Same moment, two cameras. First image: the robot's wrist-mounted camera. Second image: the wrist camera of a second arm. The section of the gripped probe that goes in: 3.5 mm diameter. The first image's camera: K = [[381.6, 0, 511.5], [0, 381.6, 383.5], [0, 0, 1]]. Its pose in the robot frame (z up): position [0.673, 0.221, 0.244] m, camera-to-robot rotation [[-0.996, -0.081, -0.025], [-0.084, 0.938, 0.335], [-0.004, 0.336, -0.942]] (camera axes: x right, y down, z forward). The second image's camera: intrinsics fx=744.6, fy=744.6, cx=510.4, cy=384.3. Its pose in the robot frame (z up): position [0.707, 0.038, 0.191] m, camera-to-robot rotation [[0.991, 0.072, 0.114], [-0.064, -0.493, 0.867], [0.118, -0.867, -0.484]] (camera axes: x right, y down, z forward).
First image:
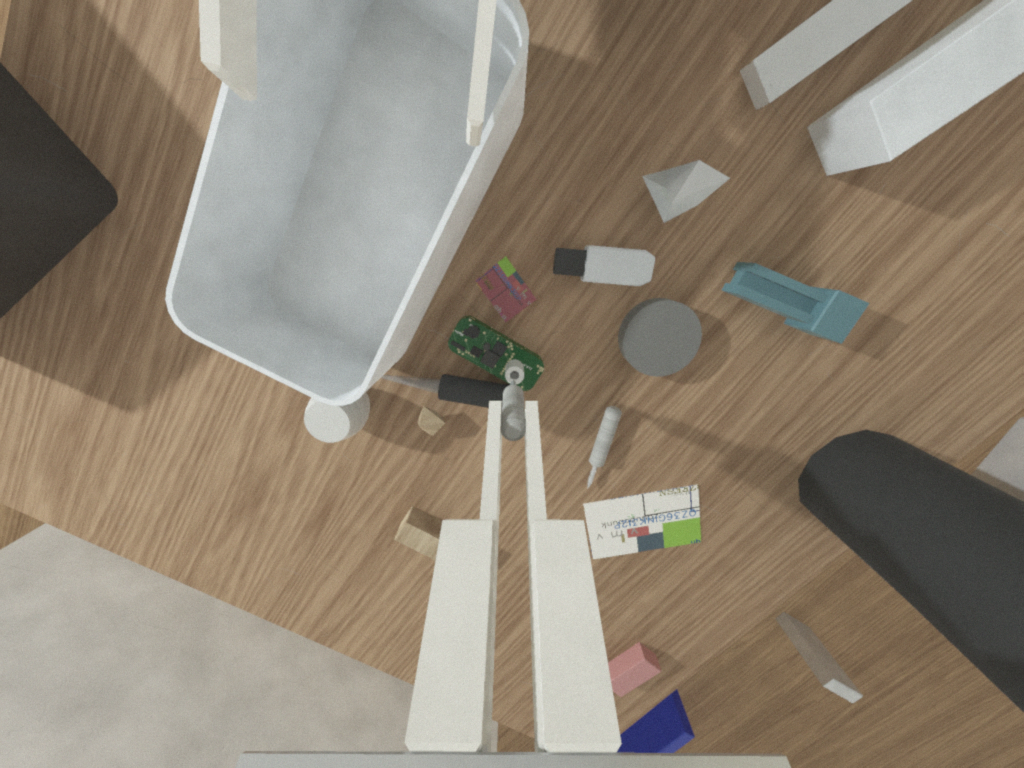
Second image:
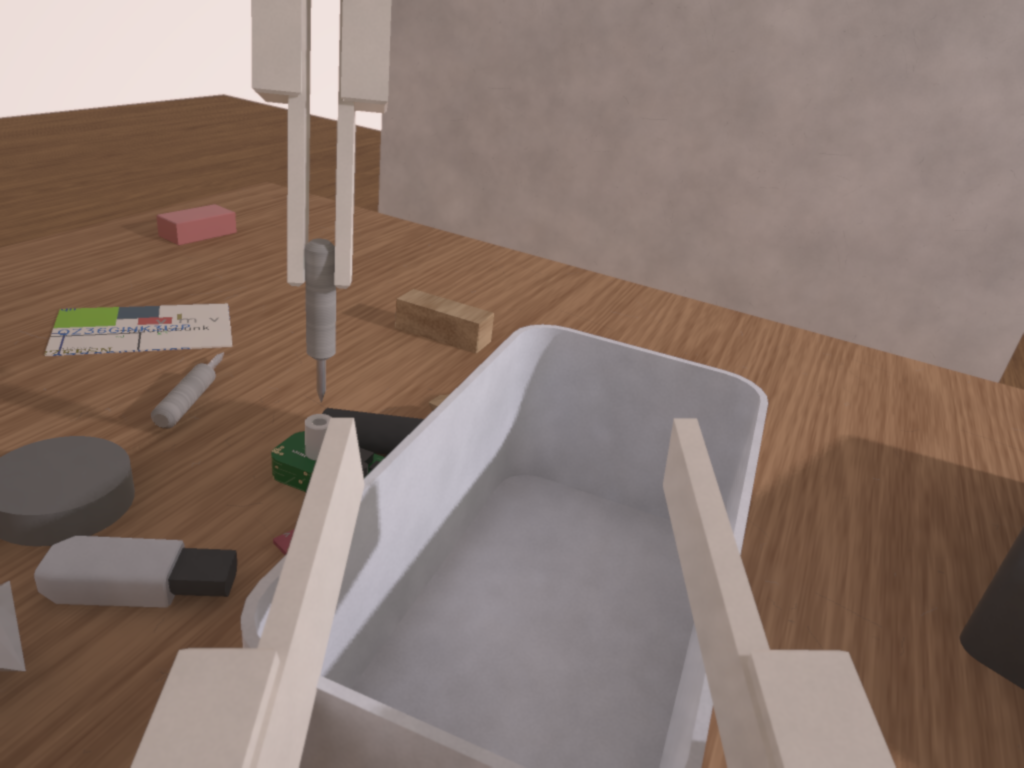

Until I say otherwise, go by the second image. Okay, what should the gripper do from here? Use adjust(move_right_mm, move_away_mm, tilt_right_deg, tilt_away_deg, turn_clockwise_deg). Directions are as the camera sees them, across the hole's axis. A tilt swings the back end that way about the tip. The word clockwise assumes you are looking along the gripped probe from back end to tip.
adjust(-0.7, -0.1, 0, 0, 0)
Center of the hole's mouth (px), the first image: (514, 375)
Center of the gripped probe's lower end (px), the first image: (513, 380)
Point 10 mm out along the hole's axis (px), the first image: (514, 381)
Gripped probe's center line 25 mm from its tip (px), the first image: (513, 396)
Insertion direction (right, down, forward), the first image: [0.00, -0.34, 0.94]
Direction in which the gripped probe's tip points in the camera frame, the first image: [0.00, -0.34, 0.94]
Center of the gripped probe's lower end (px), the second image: (321, 402)
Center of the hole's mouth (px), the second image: (319, 420)
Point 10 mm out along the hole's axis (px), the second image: (319, 399)
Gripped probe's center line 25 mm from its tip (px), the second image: (321, 345)
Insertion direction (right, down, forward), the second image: [-0.12, 0.87, 0.48]
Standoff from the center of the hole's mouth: 9 mm
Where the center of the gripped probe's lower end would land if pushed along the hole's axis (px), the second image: (321, 420)
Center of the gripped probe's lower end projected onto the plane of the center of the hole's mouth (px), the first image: (513, 375)
